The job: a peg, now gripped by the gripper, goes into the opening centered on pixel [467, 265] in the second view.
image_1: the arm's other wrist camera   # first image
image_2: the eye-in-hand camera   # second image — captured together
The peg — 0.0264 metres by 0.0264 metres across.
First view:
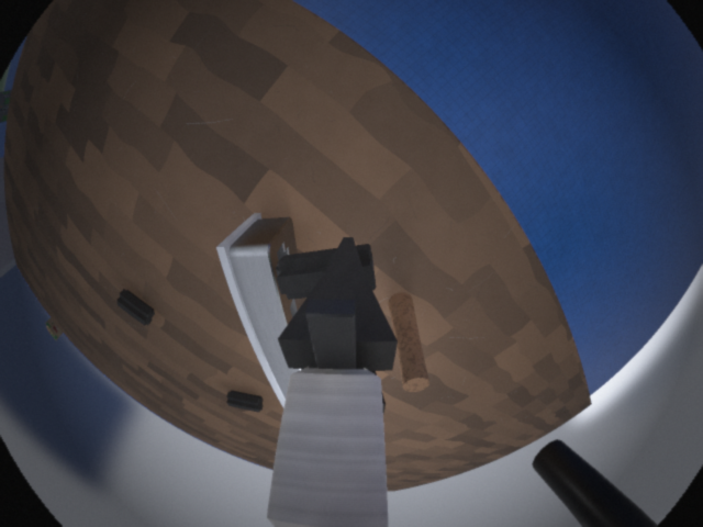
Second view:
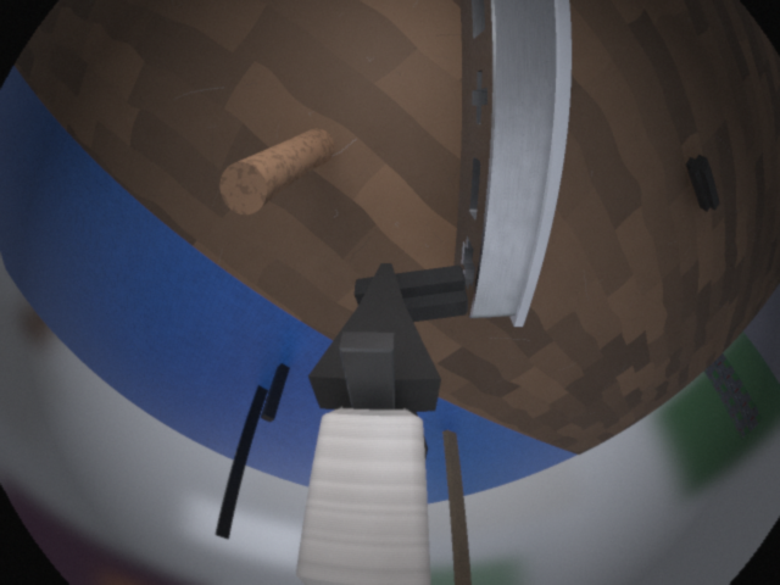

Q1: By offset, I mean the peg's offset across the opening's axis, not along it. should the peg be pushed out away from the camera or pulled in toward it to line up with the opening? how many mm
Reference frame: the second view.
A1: pushed out away from the camera, 14.0 mm

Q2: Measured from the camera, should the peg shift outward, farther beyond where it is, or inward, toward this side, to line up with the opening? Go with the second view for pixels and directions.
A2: Outward

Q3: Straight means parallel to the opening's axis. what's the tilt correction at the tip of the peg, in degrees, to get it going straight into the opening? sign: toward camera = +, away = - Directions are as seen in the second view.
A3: -3°

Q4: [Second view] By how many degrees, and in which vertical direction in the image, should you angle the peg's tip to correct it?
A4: 6° down

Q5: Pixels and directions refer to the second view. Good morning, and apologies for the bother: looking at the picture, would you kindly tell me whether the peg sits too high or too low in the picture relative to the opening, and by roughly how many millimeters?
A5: Too low, by 13.6 mm

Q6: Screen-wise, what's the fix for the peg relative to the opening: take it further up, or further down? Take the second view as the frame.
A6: Take it further up on the screen.

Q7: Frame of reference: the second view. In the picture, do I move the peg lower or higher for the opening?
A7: Move it higher in the picture.
